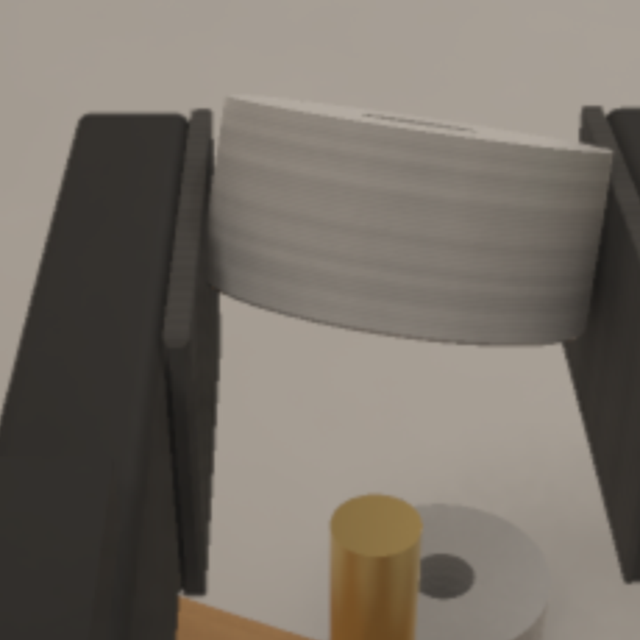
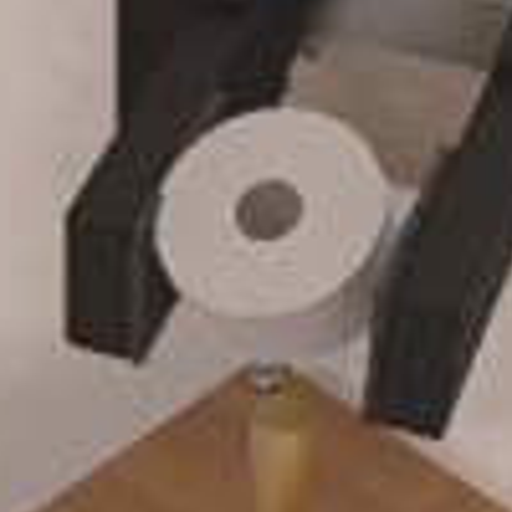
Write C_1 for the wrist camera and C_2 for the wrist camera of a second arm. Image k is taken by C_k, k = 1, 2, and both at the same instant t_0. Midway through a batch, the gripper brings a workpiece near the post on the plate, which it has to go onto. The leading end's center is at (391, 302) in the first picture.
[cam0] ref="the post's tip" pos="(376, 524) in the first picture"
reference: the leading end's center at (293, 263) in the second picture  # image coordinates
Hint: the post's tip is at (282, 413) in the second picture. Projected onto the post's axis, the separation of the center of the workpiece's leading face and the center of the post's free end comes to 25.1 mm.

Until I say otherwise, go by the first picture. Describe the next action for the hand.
Swing the workpiece's rear end 7.0° to the left and 25.7° toward the viewer, pivoting on its leading end. Shift the workpiece 0.7 mm to the left and 1.8 mm away from the viewer. Then guide it straight on.
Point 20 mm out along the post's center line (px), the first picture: (381, 342)
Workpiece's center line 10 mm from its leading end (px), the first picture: (411, 174)
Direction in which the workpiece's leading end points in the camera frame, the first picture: [-0.15, 0.99, -0.02]
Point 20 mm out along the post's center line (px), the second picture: (291, 302)
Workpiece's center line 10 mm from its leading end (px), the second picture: (275, 225)
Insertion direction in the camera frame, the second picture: [-0.05, 0.71, 0.70]
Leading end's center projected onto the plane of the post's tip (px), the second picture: (282, 403)
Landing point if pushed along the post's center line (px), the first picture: (384, 538)
